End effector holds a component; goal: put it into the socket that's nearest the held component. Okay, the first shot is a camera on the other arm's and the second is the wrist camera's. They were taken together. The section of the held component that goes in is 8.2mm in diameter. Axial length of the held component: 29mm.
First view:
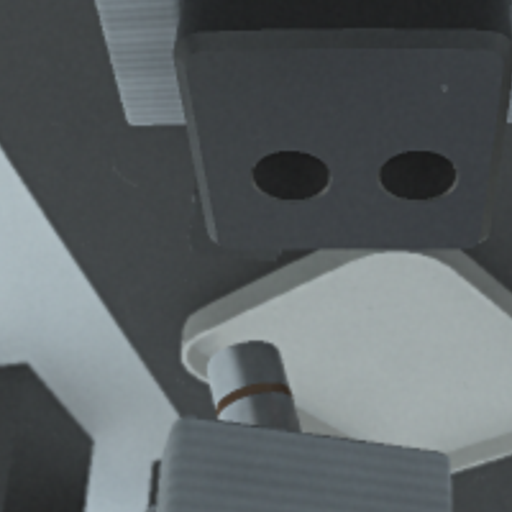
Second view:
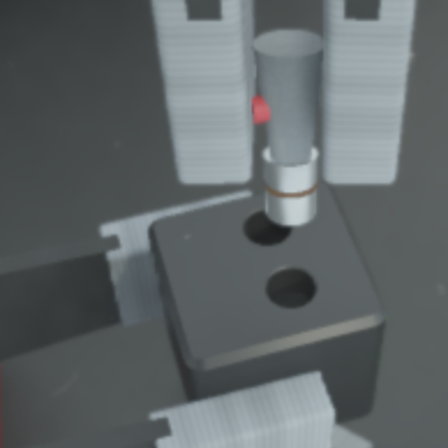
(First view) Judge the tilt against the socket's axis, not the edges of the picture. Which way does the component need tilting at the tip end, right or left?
Right
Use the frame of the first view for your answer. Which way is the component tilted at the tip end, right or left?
Left
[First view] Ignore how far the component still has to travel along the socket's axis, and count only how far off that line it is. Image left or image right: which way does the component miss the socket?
Image left
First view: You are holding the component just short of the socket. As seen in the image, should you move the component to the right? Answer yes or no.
Yes
